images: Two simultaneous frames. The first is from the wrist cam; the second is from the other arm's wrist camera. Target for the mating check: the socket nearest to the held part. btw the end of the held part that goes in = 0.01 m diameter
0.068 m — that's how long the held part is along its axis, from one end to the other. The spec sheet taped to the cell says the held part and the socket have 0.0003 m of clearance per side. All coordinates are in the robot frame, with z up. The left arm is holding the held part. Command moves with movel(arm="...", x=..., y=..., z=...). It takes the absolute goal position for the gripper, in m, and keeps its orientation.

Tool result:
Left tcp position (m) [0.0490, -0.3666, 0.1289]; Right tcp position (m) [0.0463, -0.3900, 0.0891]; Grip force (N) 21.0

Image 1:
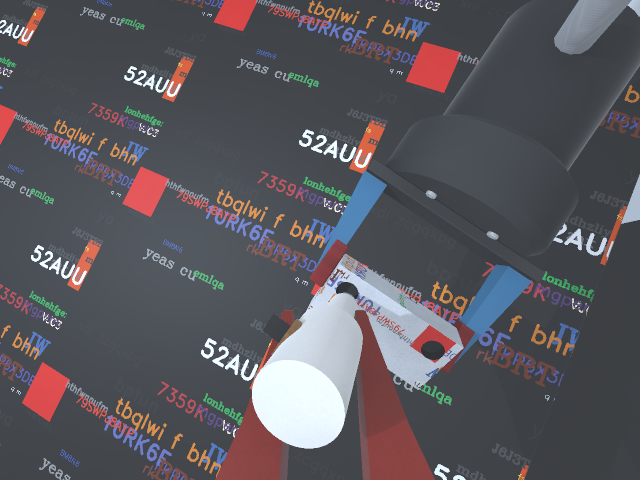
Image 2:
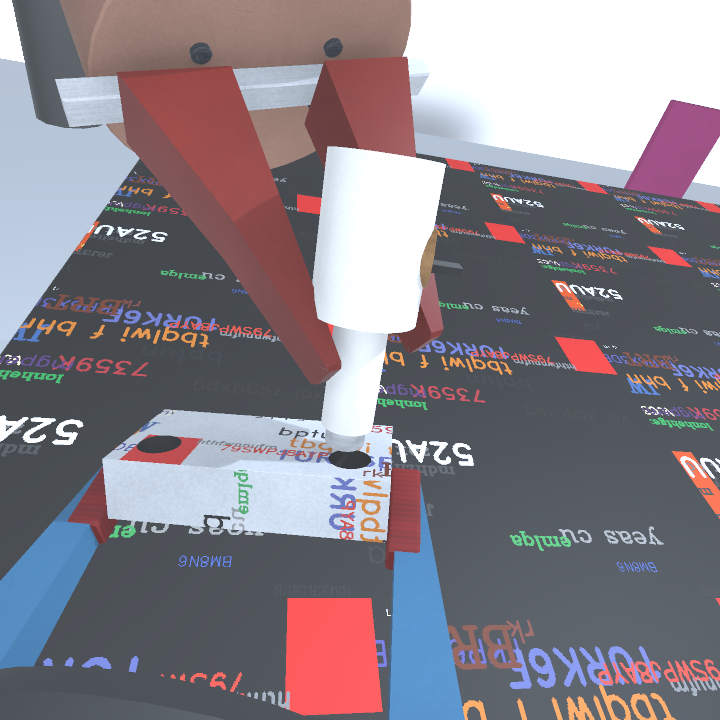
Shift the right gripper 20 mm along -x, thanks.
movel(arm="right", x=0.0263, y=-0.3900, z=0.0891)
